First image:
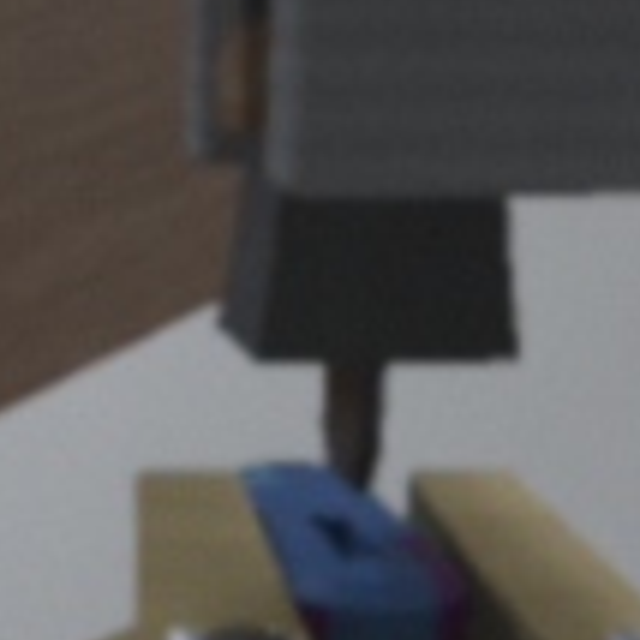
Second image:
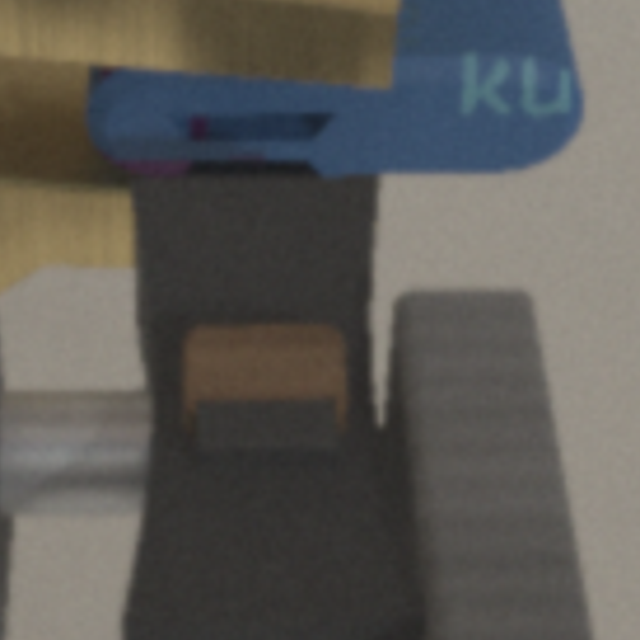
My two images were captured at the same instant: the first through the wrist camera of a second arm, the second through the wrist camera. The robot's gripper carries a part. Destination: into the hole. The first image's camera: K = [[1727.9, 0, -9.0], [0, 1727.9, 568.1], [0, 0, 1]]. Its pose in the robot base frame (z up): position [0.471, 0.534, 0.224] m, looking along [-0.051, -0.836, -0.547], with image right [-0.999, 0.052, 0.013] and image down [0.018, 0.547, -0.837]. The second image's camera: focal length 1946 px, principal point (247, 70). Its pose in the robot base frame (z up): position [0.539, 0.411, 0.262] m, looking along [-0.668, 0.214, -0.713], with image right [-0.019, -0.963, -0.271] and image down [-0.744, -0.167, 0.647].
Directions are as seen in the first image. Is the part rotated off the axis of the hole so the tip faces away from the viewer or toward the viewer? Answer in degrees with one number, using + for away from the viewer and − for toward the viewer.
0

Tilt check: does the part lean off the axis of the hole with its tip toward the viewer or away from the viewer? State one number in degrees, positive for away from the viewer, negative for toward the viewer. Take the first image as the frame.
0

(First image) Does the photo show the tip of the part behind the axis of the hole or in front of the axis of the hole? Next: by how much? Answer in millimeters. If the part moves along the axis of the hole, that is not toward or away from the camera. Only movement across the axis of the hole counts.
0.2 mm in front
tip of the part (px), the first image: (349, 479)
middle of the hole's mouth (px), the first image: (344, 536)
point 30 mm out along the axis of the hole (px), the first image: (370, 58)
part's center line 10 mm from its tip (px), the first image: (358, 325)
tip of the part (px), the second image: (250, 166)
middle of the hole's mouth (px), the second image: (251, 127)
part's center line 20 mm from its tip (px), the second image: (259, 392)
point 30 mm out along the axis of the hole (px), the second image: (265, 471)
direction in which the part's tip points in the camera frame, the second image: [-0.03, -0.67, 0.74]
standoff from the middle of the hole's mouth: 3.8 mm
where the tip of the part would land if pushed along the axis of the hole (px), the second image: (248, 128)
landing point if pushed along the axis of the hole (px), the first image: (346, 536)

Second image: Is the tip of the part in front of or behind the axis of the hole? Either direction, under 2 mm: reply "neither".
neither
